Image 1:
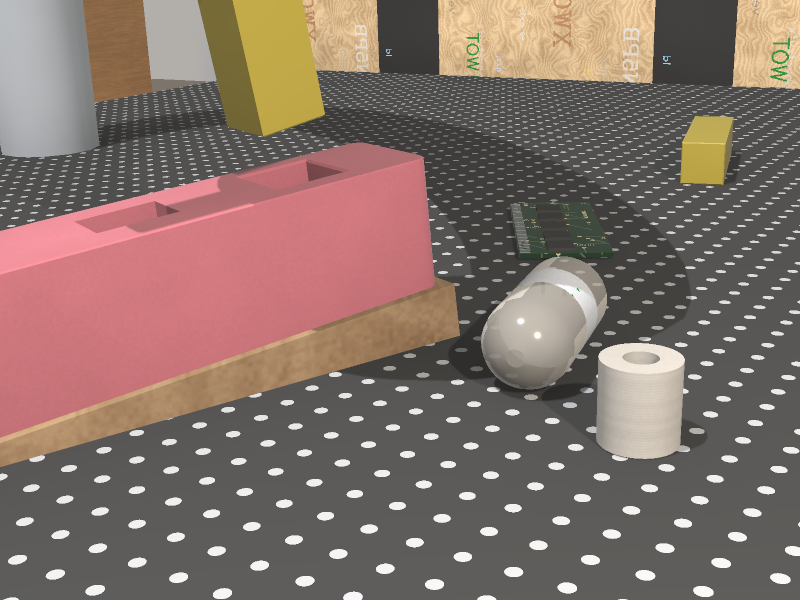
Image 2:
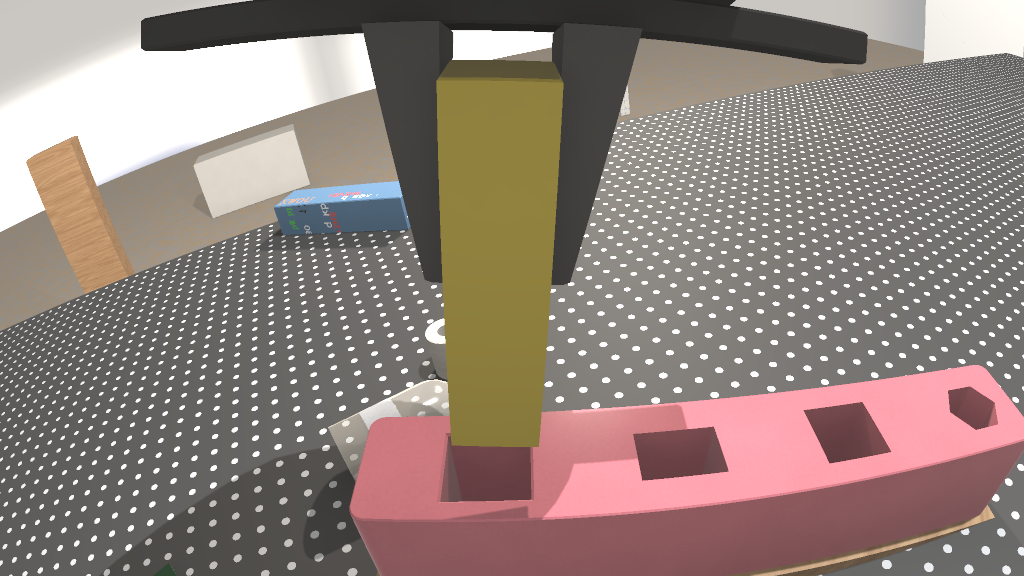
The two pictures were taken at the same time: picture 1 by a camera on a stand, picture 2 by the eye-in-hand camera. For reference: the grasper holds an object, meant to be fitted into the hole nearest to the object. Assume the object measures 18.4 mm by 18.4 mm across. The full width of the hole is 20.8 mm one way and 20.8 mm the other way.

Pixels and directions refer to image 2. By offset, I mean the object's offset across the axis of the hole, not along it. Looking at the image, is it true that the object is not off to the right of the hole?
No
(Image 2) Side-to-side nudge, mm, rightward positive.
-4 mm
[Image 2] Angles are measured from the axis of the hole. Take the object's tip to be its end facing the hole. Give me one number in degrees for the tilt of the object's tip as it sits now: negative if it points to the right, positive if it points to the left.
+6°
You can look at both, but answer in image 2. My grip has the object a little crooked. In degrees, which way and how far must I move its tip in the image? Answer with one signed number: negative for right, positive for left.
-6°
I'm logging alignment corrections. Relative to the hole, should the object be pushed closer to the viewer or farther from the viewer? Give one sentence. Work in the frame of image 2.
It should be pushed closer to the viewer.
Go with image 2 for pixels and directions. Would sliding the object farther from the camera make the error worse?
Yes
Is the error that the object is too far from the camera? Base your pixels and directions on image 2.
Yes
